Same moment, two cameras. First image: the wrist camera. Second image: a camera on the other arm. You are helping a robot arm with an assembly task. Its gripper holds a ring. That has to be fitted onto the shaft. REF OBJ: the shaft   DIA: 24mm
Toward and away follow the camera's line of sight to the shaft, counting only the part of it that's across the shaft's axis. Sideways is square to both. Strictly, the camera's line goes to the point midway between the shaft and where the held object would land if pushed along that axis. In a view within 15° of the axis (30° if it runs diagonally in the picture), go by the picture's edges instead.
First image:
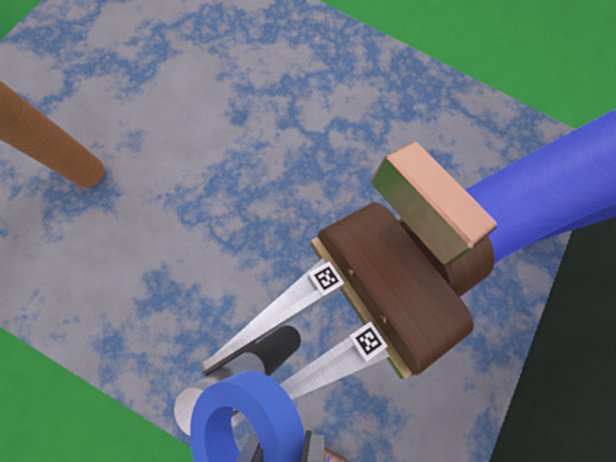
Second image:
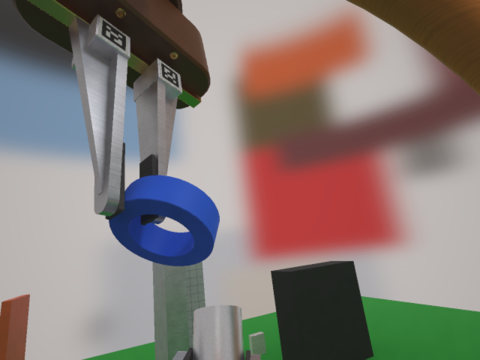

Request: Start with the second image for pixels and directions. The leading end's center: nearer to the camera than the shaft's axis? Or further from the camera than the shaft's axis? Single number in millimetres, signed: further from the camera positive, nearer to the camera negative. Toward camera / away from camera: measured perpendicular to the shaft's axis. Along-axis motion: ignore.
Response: -36
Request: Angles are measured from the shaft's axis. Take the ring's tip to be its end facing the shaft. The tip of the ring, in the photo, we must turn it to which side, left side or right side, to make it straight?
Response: right
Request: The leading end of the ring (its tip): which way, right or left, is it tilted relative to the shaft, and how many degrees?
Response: Left, 12.9°
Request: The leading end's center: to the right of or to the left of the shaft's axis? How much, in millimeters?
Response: 27 mm left
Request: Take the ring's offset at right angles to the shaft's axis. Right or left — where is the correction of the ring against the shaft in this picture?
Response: Right
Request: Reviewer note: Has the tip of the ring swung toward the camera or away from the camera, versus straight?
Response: The tip has swung 11.1° toward the camera.
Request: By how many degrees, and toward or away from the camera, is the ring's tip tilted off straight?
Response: 11.1 degrees, toward the camera.
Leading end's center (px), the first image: (257, 430)
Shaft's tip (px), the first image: (194, 412)
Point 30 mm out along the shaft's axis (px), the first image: (151, 446)
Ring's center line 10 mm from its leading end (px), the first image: (239, 443)
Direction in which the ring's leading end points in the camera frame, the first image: [0.54, 0.05, 0.84]
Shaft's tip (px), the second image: (217, 310)
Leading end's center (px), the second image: (161, 237)
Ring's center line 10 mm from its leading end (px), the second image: (169, 219)
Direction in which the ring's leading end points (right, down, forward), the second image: [-0.12, 0.65, -0.75]
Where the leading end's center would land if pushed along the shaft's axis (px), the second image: (154, 294)
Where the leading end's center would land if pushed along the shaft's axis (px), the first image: (278, 404)
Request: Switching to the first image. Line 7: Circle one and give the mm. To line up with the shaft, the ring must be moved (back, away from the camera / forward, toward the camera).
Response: Back, away from the camera, 38 mm
